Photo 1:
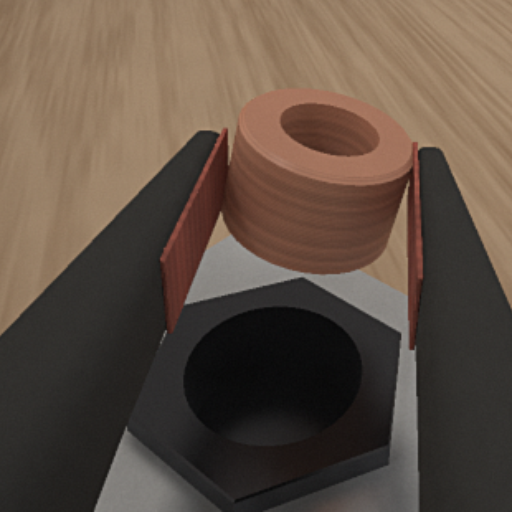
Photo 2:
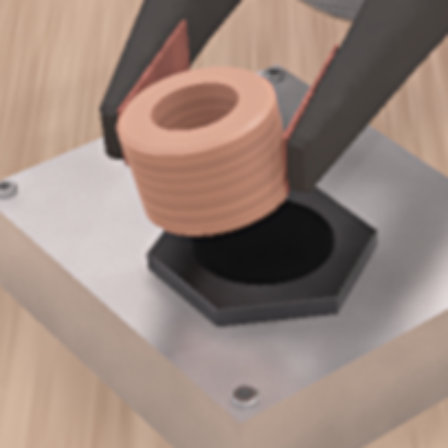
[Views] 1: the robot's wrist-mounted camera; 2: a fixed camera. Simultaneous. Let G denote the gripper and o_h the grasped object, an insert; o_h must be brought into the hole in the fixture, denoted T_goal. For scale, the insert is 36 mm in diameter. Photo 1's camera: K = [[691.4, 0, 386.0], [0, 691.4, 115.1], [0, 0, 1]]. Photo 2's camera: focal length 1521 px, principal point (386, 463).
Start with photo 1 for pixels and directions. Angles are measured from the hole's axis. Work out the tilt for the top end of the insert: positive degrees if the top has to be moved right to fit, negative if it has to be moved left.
-11°

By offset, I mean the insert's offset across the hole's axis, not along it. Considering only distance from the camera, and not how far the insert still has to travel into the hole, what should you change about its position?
Move it closer to the camera

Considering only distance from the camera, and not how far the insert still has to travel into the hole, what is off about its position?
It is too far from the camera

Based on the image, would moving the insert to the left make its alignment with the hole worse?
No

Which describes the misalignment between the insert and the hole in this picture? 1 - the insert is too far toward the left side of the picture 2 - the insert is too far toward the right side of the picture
2

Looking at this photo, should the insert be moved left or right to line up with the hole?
It should be moved left.
